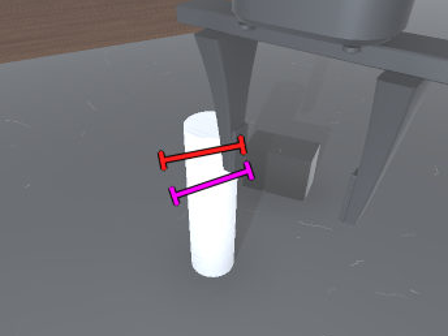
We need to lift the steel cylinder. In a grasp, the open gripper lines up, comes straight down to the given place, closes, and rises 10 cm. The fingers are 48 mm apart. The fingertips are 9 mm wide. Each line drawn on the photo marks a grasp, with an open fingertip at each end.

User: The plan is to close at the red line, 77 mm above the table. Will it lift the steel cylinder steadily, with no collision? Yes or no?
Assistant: No
